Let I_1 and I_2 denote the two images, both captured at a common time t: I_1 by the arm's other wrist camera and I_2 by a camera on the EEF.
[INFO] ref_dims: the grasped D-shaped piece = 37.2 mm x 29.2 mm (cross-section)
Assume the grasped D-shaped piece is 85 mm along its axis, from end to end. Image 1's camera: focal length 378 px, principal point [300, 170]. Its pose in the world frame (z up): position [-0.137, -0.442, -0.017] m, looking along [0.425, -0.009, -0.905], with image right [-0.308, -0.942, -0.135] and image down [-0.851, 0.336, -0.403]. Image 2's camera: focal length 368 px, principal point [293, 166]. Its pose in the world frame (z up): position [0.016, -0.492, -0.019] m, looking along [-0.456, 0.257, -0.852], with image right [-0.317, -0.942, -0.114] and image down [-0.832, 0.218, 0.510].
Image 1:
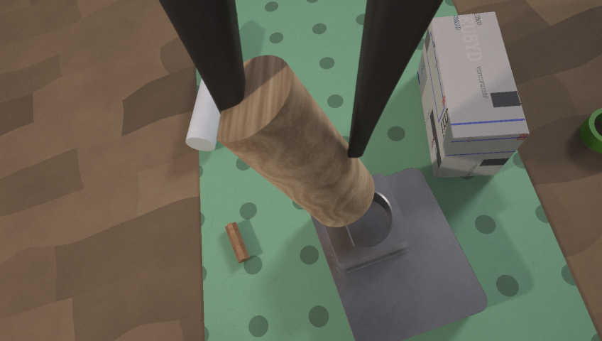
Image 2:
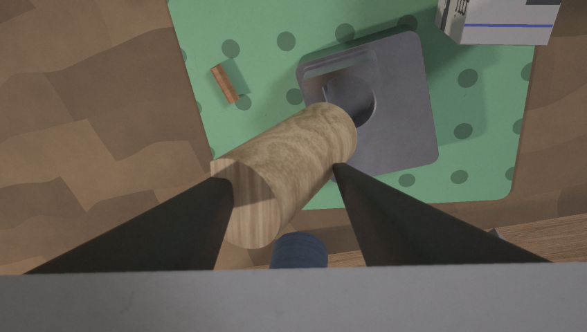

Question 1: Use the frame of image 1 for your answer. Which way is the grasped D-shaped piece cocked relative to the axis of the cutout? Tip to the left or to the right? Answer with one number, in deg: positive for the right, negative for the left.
21
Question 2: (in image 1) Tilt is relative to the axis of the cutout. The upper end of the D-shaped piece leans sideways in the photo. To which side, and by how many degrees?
Left, 21°
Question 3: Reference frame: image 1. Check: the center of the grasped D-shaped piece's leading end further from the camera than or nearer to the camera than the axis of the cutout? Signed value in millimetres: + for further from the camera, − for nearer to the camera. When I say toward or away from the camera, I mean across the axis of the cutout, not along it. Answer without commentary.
-1
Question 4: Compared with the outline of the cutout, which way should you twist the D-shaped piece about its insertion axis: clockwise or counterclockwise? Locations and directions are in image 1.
Twist it counterclockwise.
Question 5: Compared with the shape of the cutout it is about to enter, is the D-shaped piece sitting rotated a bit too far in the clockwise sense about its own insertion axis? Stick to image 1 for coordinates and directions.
Yes
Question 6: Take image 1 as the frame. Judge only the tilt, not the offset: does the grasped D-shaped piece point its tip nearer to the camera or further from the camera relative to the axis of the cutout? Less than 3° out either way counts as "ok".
nearer
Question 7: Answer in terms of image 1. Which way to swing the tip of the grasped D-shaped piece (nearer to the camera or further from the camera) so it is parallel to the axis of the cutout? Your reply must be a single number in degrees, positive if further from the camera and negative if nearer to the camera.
6
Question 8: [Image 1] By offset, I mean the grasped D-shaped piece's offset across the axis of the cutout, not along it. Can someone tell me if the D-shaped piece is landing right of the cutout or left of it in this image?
It's landing left of it.
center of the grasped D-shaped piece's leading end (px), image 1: [340, 193]
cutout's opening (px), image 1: [361, 216]
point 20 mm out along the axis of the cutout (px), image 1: [362, 206]
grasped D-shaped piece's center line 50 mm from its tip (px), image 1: [294, 146]
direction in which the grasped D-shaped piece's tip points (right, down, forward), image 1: [0.47, 0.45, 0.76]
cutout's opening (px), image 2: [345, 104]
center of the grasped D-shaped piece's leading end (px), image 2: [325, 135]
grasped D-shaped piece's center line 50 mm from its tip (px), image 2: [281, 169]
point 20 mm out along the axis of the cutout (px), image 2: [345, 116]
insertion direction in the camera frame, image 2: [0.11, -0.51, 0.85]
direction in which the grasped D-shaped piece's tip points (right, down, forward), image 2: [0.45, -0.37, 0.81]
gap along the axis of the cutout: 45 mm
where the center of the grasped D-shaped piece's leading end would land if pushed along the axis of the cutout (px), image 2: [327, 105]
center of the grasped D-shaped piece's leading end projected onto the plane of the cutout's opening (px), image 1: [343, 218]
